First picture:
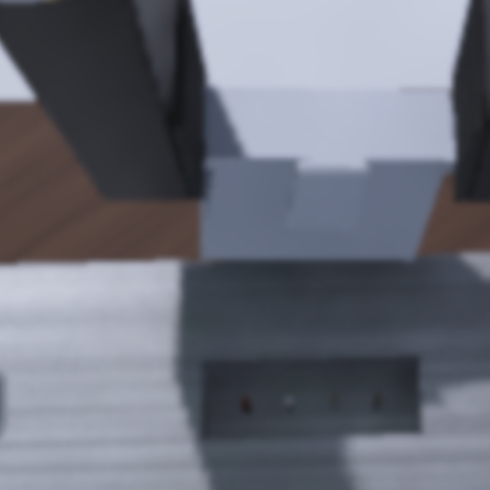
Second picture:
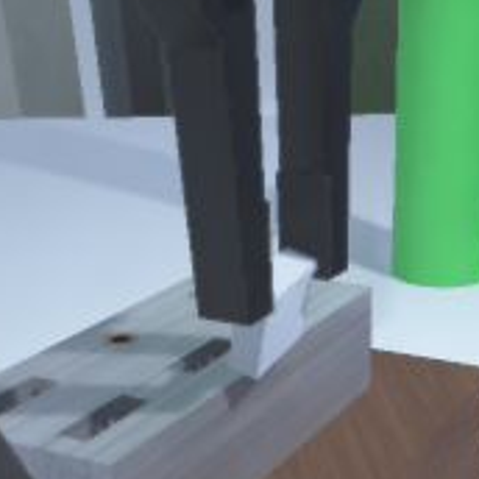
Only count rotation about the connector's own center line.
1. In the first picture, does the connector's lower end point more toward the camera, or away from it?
away
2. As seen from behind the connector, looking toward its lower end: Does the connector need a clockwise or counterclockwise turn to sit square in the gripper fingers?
clockwise
